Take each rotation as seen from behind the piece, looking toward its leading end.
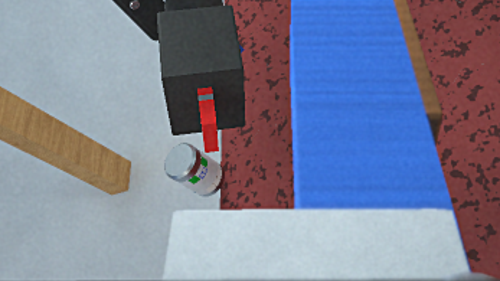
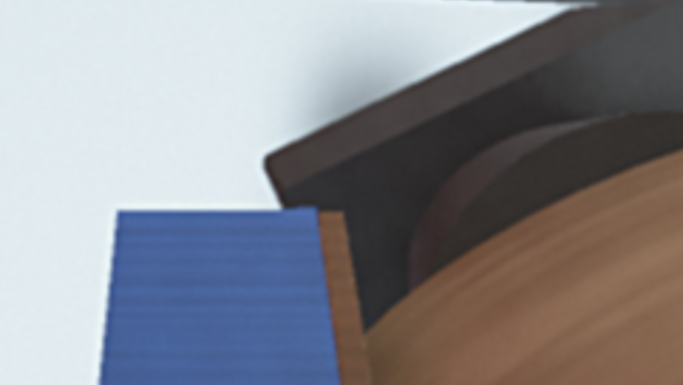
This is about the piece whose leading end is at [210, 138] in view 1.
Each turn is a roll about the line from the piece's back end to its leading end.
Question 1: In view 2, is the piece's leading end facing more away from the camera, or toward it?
away
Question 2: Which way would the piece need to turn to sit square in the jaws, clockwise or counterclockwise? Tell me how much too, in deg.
26° clockwise
